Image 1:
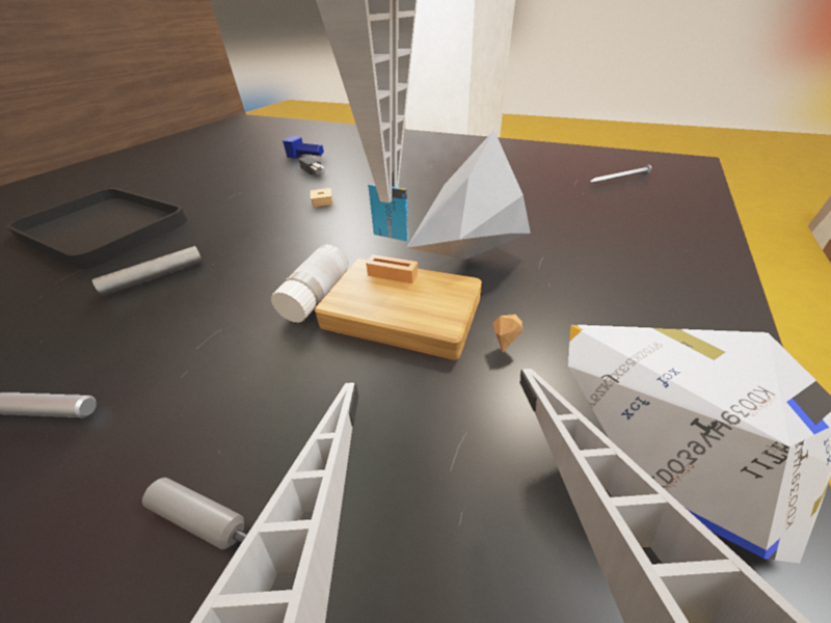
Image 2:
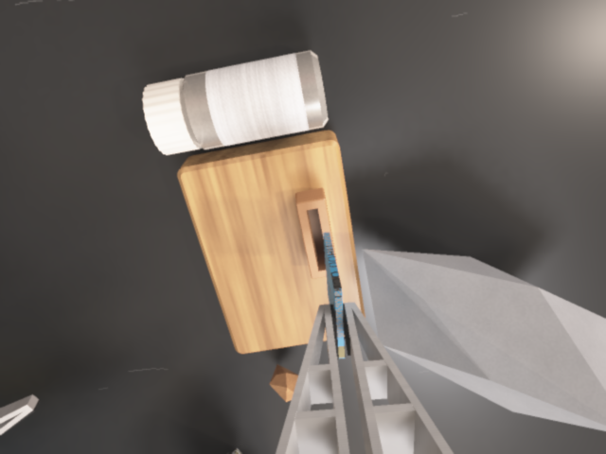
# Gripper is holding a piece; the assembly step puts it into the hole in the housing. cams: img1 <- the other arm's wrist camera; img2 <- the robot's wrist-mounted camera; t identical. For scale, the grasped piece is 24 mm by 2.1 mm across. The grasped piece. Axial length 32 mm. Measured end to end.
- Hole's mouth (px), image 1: [391, 262]
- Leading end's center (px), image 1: [390, 237]
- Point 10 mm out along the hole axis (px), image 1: [389, 248]
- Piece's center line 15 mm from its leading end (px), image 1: [389, 214]
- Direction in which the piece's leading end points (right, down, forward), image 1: [0.04, 0.76, 0.64]
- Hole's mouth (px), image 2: [318, 240]
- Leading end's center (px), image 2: [328, 263]
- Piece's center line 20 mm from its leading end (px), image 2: [335, 299]
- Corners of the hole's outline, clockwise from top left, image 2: [306, 210], [317, 208], [329, 269], [318, 271]
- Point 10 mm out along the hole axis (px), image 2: [319, 254]
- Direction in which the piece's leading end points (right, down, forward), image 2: [-0.04, -0.45, 0.89]
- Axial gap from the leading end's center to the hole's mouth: 17 mm
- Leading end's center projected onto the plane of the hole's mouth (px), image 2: [325, 240]
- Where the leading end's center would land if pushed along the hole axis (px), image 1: [392, 260]

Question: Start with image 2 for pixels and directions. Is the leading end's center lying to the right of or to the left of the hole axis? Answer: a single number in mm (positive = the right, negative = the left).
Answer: 3

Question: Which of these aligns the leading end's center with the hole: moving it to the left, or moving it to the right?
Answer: Left

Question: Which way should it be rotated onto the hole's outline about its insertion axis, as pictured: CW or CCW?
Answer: CCW
